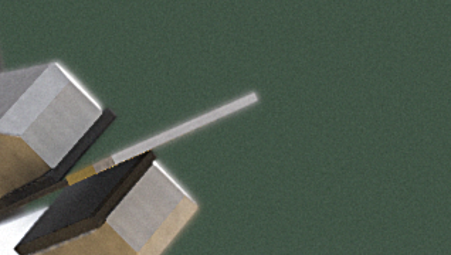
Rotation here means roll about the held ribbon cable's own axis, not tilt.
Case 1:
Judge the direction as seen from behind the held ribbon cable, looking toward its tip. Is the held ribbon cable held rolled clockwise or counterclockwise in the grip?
Counterclockwise
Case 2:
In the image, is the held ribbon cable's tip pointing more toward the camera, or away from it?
Toward
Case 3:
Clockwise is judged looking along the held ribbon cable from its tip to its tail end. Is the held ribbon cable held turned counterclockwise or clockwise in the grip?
Clockwise
